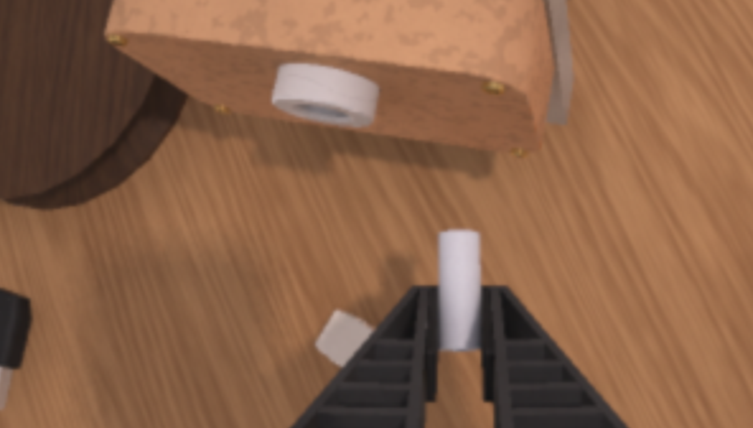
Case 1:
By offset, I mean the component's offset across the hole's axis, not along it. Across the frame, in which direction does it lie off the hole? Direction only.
right
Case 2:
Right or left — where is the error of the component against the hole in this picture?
Right
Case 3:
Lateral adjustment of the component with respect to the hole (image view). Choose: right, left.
Left
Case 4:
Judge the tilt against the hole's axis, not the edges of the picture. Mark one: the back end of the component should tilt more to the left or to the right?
left
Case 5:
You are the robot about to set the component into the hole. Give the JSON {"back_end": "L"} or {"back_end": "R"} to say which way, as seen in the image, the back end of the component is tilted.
{"back_end": "R"}
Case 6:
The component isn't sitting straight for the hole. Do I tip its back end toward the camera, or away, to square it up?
Away
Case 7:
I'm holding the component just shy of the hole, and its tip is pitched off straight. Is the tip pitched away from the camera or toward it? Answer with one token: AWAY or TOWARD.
AWAY
